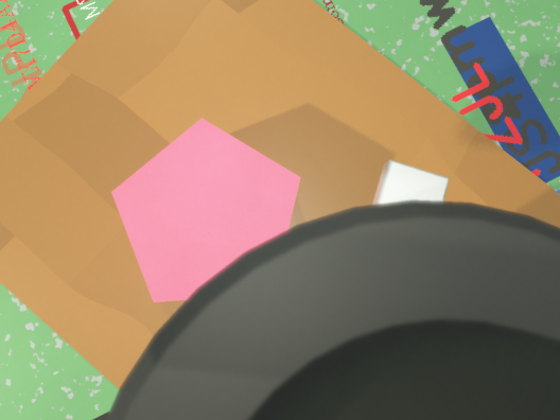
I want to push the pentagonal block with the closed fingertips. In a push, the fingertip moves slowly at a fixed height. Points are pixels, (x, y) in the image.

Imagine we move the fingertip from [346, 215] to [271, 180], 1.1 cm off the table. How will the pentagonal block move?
It slides, and turns counterclockwise by about 15° (seen from above).

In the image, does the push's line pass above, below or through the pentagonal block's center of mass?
Above it

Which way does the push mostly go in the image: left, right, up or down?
left
